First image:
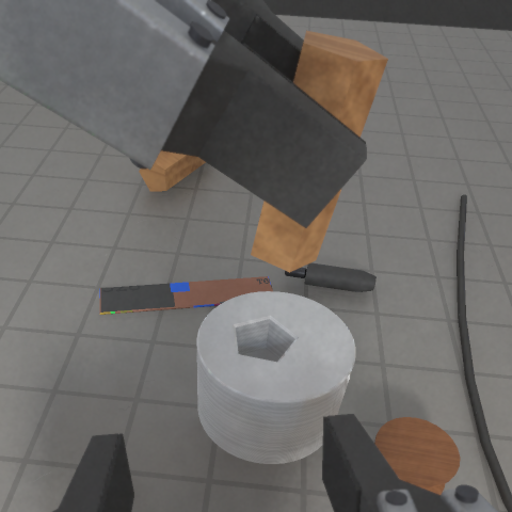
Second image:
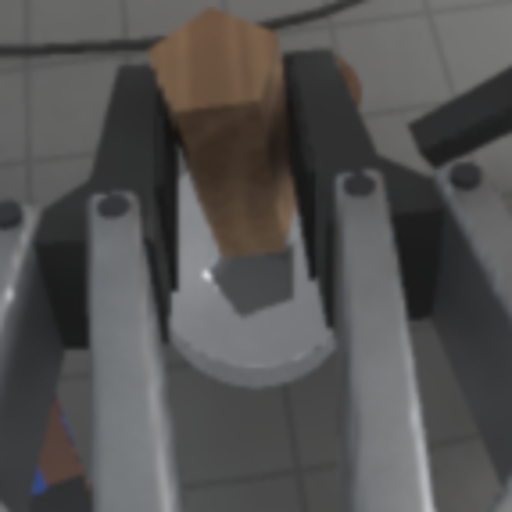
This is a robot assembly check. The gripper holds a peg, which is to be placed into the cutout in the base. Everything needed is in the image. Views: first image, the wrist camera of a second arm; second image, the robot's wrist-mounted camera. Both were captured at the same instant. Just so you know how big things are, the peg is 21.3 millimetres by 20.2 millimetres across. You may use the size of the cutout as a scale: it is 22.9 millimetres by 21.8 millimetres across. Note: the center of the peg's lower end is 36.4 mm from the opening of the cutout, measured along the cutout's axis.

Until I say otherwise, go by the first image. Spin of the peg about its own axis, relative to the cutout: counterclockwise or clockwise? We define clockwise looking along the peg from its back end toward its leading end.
clockwise

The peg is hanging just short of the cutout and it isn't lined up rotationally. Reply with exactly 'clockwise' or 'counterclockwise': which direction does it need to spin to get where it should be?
counterclockwise

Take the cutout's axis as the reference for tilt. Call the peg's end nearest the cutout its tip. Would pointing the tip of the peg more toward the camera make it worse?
Yes

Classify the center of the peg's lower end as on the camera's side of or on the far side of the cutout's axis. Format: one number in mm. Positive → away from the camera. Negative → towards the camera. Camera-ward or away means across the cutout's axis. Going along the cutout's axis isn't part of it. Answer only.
0.4

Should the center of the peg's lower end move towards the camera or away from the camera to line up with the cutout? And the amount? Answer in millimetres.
towards, 0.4 mm

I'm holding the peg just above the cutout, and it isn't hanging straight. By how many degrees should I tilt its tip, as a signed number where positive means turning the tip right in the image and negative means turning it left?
8°

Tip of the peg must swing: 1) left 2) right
2
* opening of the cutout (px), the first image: (263, 338)
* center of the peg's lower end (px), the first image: (281, 251)
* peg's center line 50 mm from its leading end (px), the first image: (336, 65)
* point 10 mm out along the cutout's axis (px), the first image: (266, 317)
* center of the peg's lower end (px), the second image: (250, 216)
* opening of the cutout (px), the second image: (255, 272)
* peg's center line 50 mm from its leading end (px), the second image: (216, 74)
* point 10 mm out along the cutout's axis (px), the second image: (254, 260)
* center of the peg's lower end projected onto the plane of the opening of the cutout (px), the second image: (252, 263)
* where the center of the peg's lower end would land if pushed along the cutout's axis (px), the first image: (269, 338)
